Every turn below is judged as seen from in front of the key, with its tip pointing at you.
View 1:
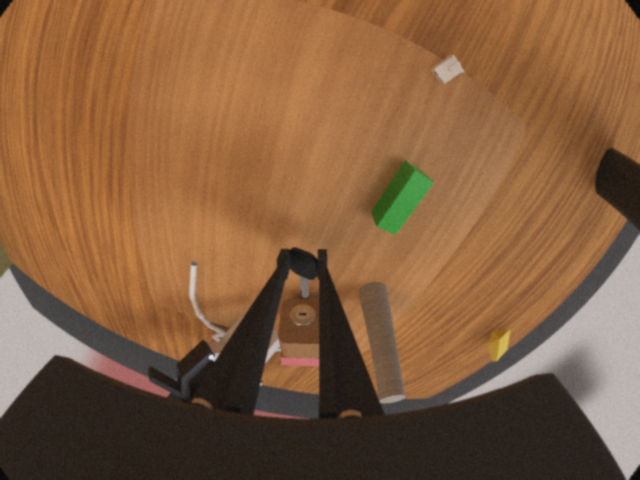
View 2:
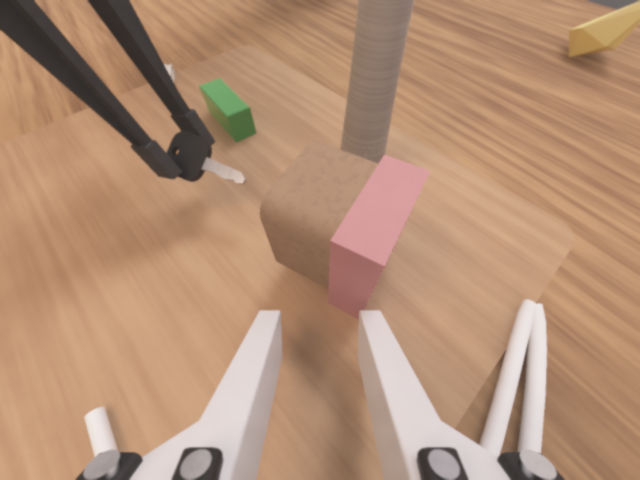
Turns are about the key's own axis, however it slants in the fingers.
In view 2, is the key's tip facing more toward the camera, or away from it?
Toward

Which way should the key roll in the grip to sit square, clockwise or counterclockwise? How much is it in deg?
Clockwise, 30°

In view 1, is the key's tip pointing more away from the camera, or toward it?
Away
